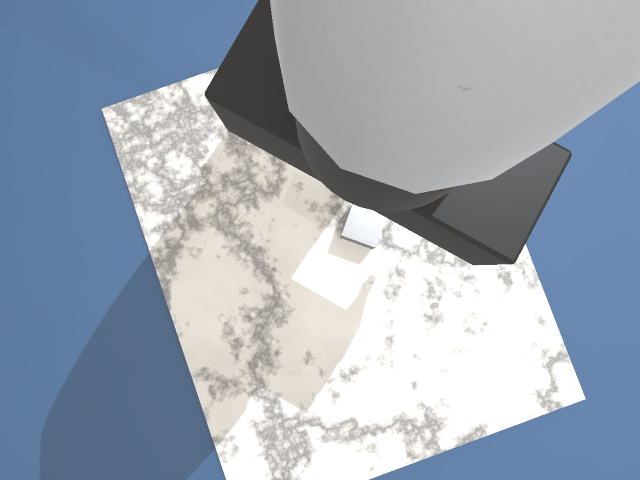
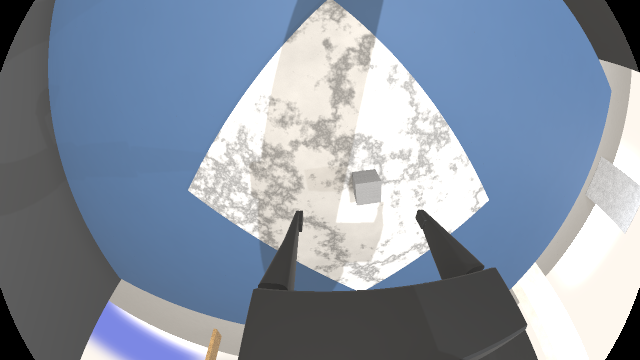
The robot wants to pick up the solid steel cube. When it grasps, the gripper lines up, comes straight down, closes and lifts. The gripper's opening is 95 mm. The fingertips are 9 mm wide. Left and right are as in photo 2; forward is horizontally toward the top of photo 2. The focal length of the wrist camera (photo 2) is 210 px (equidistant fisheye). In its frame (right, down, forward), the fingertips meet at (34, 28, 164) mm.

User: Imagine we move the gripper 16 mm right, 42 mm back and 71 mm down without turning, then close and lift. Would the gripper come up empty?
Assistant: Yes

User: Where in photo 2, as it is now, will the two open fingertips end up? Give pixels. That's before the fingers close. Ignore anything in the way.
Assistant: (321, 205) and (398, 204)

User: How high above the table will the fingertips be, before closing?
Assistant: 8 mm

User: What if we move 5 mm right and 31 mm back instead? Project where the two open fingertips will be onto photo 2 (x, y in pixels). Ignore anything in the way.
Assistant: (310, 242) and (412, 239)

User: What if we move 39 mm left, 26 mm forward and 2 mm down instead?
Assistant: (251, 185) and (377, 186)

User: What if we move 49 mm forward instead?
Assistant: (300, 156) and (430, 160)

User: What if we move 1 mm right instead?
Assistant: (304, 214) and (417, 213)

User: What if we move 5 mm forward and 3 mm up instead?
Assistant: (302, 212) and (419, 210)

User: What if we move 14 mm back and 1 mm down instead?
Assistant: (304, 226) and (411, 224)

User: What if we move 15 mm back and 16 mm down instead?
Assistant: (305, 216) and (406, 215)

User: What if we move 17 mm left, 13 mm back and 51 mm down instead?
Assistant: (290, 193) and (381, 194)
